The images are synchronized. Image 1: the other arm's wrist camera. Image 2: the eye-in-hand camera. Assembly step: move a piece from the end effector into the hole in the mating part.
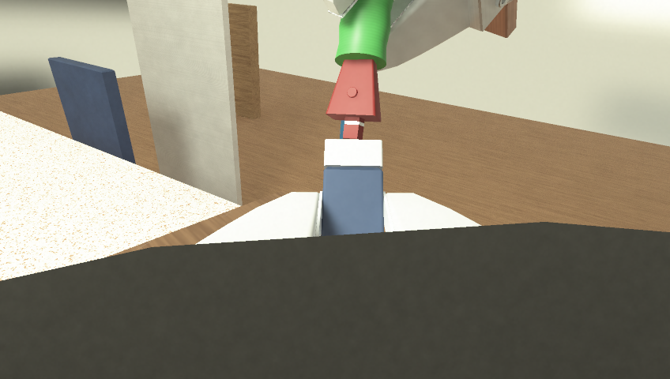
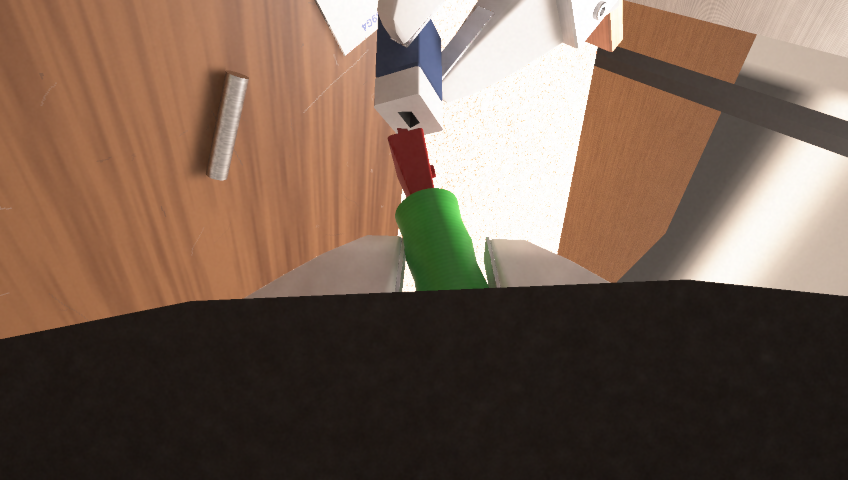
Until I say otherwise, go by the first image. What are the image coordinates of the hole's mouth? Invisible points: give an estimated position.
(353, 148)

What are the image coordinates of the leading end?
(351, 139)

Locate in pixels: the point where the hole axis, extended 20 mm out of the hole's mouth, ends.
(354, 75)

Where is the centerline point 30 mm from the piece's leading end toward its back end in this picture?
(366, 15)

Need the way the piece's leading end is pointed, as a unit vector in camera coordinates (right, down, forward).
[-0.12, 0.99, -0.02]

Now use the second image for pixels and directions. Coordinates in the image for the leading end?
(403, 135)

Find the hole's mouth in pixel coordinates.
(409, 118)

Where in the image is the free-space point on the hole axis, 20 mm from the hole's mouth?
(408, 214)

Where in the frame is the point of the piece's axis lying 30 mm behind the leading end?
(444, 269)

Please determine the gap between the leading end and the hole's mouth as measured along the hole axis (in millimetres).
3.2 mm

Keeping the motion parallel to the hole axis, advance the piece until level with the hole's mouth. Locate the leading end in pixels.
(403, 121)

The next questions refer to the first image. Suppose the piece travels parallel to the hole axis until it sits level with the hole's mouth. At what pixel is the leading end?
(350, 151)

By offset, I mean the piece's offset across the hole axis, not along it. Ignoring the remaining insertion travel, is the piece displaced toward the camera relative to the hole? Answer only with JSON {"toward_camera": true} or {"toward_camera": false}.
{"toward_camera": false}

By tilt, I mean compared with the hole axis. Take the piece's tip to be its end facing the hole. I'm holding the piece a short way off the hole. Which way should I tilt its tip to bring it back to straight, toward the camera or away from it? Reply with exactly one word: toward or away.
toward

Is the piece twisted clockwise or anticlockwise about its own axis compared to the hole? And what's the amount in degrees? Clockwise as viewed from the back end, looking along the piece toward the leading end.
clockwise, 18°

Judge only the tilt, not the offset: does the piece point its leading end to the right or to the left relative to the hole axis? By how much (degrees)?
left, 6°

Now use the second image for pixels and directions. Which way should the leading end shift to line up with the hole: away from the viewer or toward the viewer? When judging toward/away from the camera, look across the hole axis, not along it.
toward

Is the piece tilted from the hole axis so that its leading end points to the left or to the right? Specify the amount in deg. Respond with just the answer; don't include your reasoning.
left, 13°

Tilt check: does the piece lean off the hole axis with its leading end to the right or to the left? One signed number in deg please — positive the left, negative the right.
13
